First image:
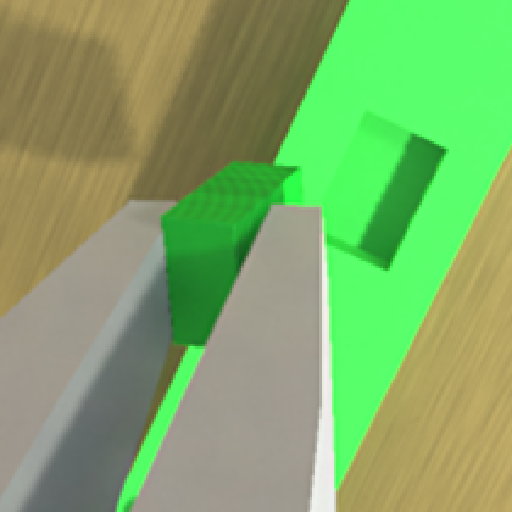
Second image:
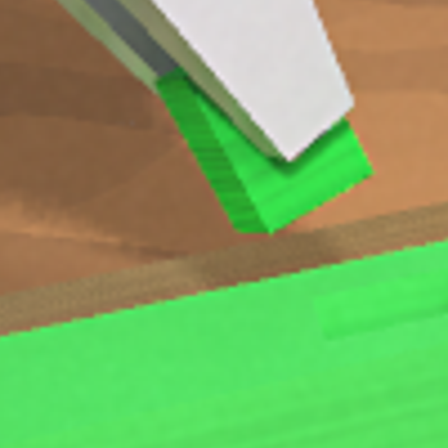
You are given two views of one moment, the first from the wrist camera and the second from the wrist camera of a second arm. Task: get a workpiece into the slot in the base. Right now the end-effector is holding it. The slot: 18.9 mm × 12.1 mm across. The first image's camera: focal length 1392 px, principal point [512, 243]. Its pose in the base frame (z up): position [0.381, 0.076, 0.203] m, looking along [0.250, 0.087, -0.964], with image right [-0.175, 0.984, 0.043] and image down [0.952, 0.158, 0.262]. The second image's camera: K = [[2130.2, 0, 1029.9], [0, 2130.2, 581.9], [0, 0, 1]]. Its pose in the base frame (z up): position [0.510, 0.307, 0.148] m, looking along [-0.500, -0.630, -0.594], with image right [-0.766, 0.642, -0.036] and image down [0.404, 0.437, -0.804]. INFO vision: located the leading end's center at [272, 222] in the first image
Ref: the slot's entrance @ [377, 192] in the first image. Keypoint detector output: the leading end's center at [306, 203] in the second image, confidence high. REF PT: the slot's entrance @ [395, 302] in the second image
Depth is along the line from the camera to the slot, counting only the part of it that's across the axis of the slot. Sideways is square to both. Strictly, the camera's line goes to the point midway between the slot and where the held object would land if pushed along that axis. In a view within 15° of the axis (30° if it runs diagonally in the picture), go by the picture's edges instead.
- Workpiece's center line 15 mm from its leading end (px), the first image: [222, 267]
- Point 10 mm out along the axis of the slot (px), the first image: [373, 210]
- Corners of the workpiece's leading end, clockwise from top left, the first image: [234, 160], [302, 165], [309, 284], [243, 277]
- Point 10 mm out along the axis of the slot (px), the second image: [378, 229]
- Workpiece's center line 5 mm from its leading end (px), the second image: [287, 167]
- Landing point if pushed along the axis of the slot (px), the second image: [326, 277]
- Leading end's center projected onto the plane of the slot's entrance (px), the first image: [281, 203]
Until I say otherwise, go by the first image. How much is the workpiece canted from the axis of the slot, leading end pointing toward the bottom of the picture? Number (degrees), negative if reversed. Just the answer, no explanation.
-7
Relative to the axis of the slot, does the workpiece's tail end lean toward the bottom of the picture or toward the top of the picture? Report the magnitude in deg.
7° down
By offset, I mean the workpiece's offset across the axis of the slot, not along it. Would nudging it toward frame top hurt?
No
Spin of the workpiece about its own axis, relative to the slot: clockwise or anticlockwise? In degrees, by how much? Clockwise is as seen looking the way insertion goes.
26° anticlockwise
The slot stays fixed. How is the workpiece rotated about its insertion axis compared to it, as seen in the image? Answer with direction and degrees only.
counterclockwise 26 degrees
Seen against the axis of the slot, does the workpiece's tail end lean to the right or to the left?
Left
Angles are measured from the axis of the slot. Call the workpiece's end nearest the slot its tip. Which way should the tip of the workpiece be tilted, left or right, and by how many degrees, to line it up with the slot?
Left, 16 degrees
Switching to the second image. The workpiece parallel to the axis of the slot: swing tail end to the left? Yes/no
No
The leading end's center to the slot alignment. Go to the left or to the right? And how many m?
0.0075 m right
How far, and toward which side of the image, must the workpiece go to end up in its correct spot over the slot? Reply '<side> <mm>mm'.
right 7.5mm
